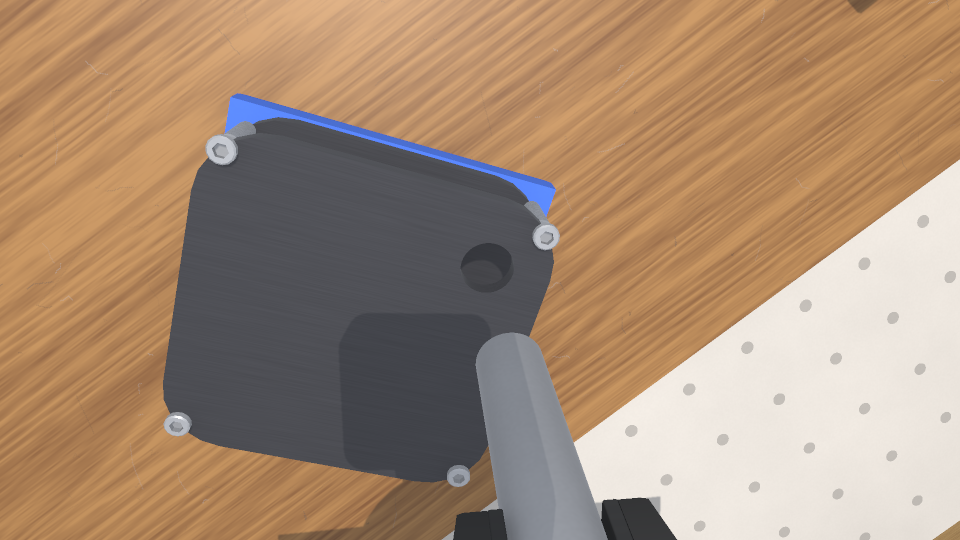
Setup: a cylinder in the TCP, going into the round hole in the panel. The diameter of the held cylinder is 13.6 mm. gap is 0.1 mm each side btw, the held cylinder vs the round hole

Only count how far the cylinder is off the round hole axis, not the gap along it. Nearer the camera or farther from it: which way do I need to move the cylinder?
Nearer the camera.

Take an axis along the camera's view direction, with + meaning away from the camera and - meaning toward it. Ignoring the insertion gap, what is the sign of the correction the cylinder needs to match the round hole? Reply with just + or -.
-
